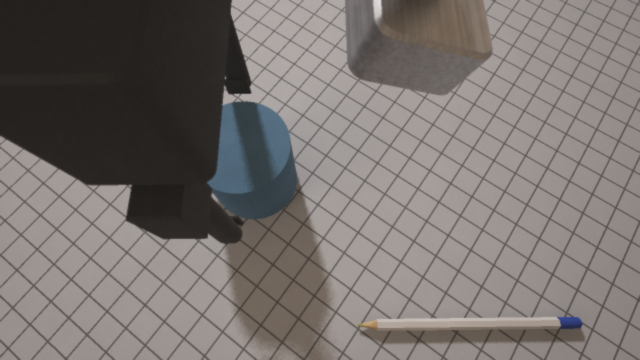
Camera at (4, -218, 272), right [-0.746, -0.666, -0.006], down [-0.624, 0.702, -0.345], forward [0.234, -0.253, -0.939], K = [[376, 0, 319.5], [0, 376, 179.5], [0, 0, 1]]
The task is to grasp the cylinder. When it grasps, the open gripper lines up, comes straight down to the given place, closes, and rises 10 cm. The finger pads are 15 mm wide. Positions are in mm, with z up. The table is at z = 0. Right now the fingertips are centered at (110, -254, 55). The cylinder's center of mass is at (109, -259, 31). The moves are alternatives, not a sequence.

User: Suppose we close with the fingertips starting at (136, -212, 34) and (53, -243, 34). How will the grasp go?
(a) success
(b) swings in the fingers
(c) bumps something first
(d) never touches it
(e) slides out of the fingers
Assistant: e

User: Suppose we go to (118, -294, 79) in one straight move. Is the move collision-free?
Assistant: Yes.

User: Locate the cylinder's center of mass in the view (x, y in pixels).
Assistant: (249, 164)
